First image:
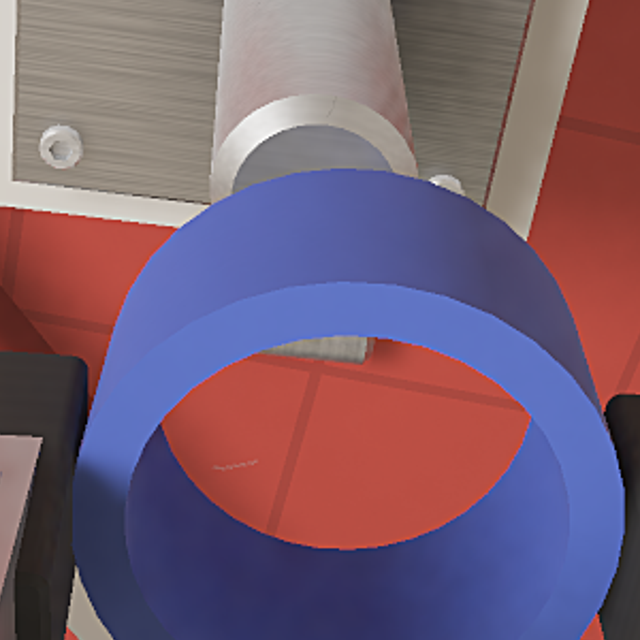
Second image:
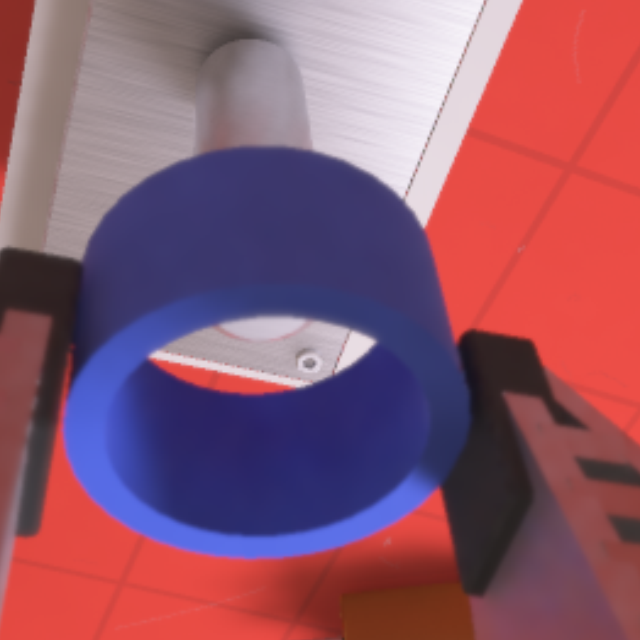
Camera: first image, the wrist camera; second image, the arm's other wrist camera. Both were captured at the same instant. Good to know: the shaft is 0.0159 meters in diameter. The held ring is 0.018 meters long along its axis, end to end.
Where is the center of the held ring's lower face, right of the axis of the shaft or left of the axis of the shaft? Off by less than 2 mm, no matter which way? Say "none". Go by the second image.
none
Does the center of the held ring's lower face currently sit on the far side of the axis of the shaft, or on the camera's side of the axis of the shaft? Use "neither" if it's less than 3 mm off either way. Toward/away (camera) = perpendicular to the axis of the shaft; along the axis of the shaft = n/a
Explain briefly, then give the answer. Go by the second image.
The second image: leading end at (258, 294), shaft at (261, 293)
The first image: leading end at (345, 392), shaft at (315, 202)
Let g be the gap along the axis, d the offset away from the second image's camera, and s the offset to the right in the second image
s ≈ -0.4 mm
In the second image it looks 0.1 mm out along the axis: 0.57 g + 0.82 d = 0.1
In the first image it looks 13.5 mm out along the axis: 0.47 g - 0.87 d + 0.13 s = 13.5
Solving: g = 12.7 mm, d = -8.7 mm
Final answer: Camera's side
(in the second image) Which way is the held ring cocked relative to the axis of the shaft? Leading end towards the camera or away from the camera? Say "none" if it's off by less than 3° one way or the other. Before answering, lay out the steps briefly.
Leading end at (258, 294)
10 mm back along its center line: (263, 368)
If it were straight, that would be at (261, 358)
The difference has a component of 10.4 px away from the camera
At about 8.92 px/mm, that's 10.4 / 8.92 = 1.2 mm
Its tail end leans asin(1.2 / 10) = 7° that way, so its leading end points towards the camera
Final answer: Towards
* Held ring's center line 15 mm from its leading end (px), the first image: (347, 506)
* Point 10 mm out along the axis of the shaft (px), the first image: (318, 270)
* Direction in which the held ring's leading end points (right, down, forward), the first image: [-0.02, -0.51, 0.86]
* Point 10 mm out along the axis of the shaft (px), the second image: (265, 348)
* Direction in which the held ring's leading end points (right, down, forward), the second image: [-0.06, -0.69, 0.72]
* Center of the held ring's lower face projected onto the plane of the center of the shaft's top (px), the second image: (254, 224)
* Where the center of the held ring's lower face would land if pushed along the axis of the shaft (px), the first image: (339, 298)
